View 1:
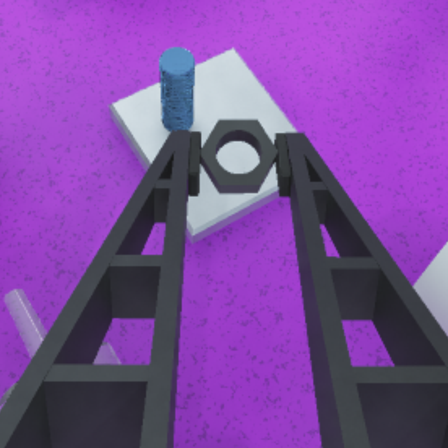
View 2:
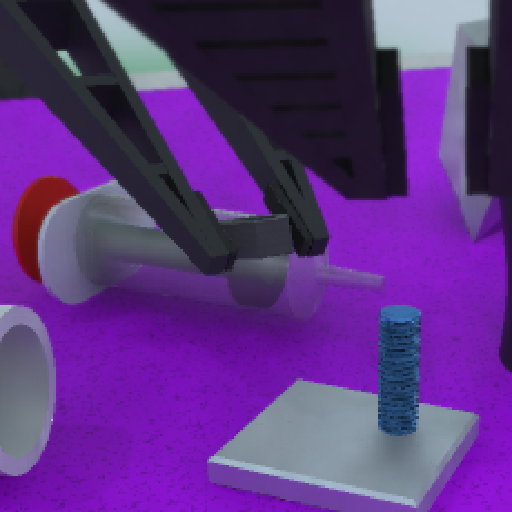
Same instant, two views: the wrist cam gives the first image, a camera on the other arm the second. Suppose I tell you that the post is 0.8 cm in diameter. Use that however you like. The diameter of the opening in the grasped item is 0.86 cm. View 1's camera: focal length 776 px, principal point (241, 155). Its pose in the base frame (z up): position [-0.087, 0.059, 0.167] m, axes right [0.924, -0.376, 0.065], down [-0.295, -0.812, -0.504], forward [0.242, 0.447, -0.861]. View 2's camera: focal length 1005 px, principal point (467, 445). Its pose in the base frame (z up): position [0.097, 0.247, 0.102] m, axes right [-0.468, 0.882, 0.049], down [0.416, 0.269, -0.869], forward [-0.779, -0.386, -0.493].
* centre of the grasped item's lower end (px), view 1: (237, 162)
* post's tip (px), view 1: (177, 60)
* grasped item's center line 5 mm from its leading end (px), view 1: (238, 154)
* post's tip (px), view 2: (400, 312)
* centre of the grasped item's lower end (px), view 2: (259, 254)
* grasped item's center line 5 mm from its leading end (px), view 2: (255, 228)
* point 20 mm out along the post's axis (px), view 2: (401, 205)
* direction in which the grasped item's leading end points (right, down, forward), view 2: [0.08, 0.94, 0.32]
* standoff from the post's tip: 5 mm
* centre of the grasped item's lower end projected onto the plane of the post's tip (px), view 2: (261, 280)
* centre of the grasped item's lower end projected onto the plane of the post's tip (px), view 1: (236, 175)

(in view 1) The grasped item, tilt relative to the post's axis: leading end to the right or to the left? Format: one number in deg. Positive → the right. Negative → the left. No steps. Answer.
1

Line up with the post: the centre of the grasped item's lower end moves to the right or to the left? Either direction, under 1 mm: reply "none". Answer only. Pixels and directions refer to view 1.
left

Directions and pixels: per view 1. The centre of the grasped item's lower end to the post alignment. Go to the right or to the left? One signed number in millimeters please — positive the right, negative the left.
-13

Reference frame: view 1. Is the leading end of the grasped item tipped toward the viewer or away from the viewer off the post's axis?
away

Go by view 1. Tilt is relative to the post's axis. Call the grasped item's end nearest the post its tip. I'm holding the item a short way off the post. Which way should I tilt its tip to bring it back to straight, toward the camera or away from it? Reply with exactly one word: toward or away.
toward

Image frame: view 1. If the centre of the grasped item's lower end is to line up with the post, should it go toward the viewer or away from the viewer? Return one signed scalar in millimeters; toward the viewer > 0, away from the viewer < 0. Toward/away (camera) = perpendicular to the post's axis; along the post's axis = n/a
-28

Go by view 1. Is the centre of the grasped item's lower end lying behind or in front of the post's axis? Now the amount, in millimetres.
28 mm in front
